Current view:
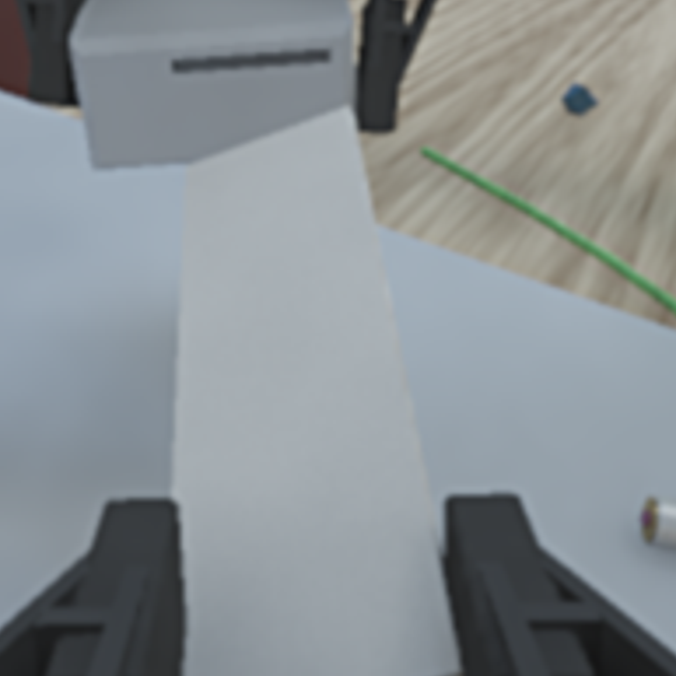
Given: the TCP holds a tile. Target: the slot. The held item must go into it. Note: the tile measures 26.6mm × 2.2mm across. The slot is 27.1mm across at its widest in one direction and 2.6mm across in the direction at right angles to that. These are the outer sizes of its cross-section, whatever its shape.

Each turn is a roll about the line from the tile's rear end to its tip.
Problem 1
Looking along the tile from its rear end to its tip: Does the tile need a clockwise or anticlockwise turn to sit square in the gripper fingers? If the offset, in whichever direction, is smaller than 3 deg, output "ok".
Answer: Clockwise

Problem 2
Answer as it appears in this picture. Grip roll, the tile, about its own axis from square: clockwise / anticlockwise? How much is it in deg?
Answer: Anticlockwise, 20 deg

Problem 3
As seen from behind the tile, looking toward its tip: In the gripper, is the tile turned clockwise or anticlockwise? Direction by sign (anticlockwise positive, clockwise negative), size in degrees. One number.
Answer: 20
